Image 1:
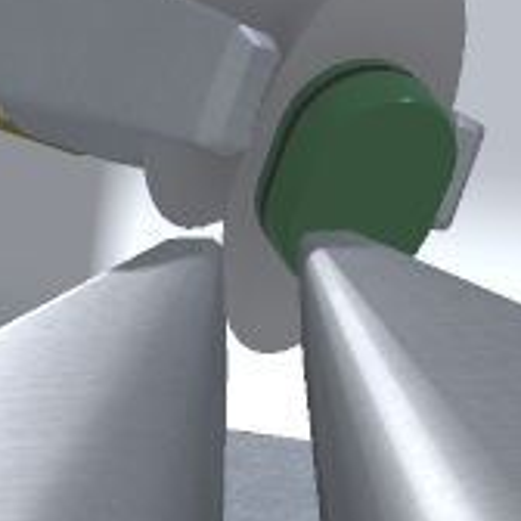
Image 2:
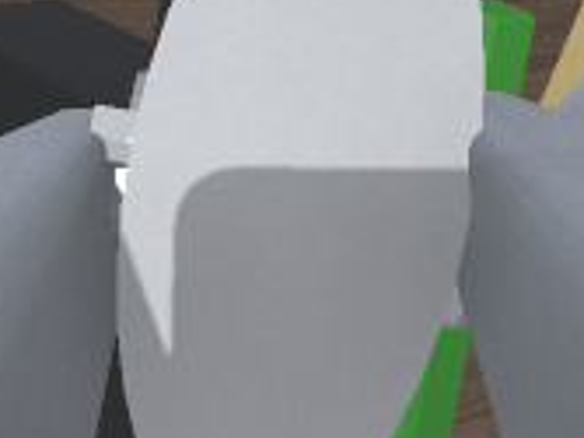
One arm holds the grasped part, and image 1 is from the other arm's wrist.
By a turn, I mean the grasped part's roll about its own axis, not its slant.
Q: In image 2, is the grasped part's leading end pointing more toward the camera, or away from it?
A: Away
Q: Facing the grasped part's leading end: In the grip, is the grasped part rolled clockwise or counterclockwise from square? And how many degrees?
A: Counterclockwise, 13 degrees
